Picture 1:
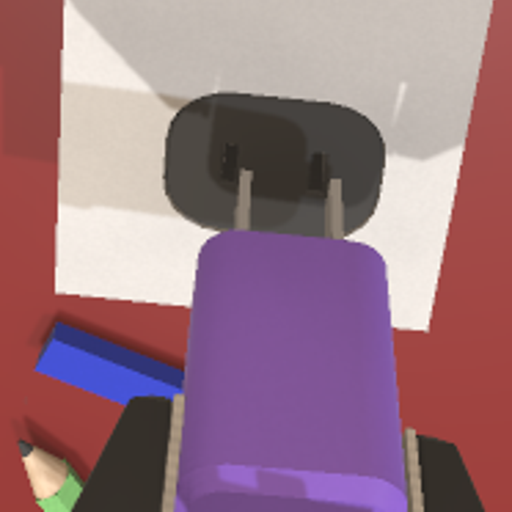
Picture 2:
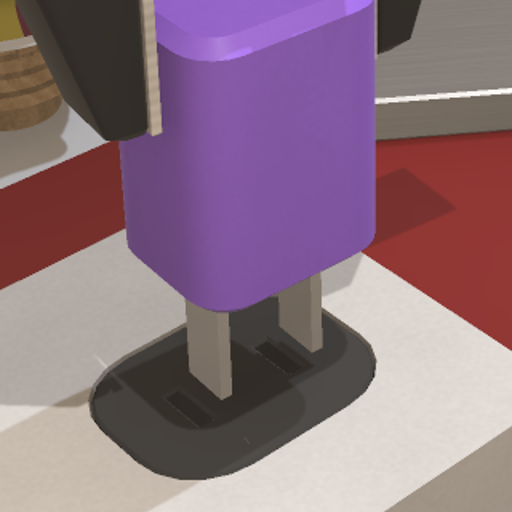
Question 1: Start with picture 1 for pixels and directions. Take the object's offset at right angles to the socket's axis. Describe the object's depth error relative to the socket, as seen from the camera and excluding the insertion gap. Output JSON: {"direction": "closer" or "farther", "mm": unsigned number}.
{"direction": "farther", "mm": 2}
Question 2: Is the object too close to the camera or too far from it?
Too far
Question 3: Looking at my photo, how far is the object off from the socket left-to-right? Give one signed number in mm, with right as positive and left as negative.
+2 mm
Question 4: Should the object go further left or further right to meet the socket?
left
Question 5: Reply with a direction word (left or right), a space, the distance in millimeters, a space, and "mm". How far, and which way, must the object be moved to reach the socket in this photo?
left 2 mm
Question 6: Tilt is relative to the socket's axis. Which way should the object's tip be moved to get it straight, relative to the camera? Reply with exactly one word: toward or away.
away
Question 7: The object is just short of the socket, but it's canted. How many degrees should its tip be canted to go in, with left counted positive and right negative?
-2°
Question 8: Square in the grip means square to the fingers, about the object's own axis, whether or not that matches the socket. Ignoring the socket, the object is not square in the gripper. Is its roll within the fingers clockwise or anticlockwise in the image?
Anticlockwise
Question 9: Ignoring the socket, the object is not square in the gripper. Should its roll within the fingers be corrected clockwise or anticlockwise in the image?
Clockwise
